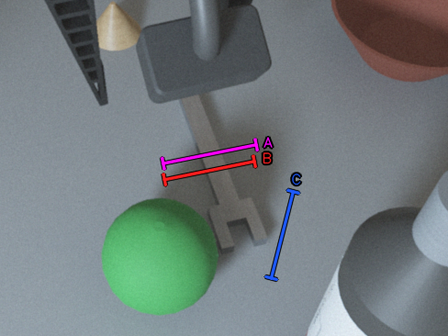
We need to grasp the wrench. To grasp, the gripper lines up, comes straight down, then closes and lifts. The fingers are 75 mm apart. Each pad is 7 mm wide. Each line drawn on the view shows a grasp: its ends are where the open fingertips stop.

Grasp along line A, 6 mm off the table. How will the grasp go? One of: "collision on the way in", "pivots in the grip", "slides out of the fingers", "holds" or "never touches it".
holds
